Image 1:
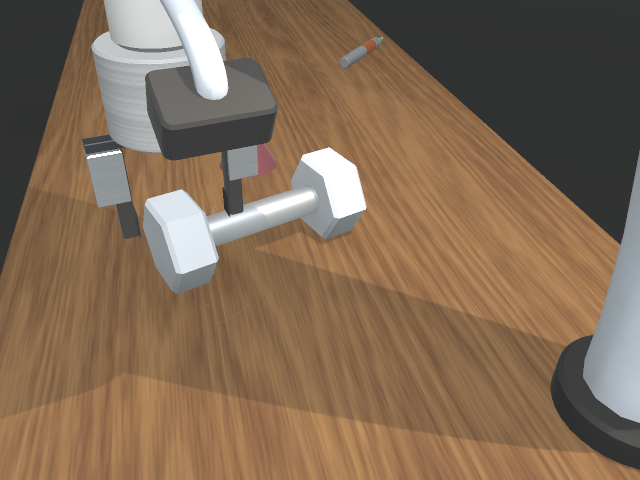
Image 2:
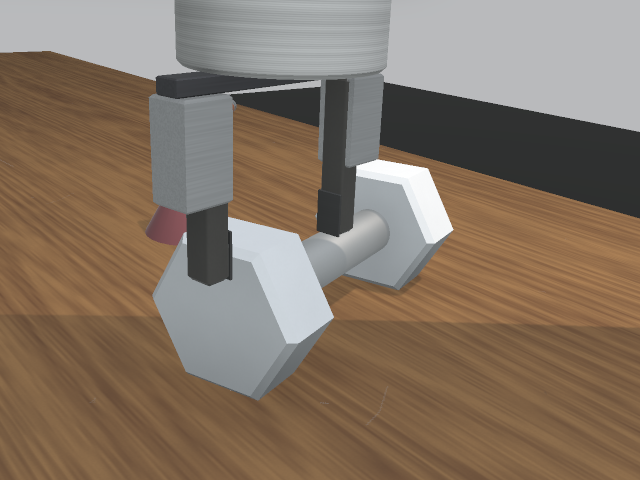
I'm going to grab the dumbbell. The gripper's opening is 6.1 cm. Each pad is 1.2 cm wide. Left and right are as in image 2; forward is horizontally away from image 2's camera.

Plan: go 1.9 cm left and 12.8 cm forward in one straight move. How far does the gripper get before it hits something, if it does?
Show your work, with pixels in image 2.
Path of the gripper's tip: (278, 253) to (256, 167)
Height above the table: 6.0 cm to 6.0 cm
After 1.8 cm, a finger hits the dumbbell at (209, 252).
Answer: About 1.8 cm
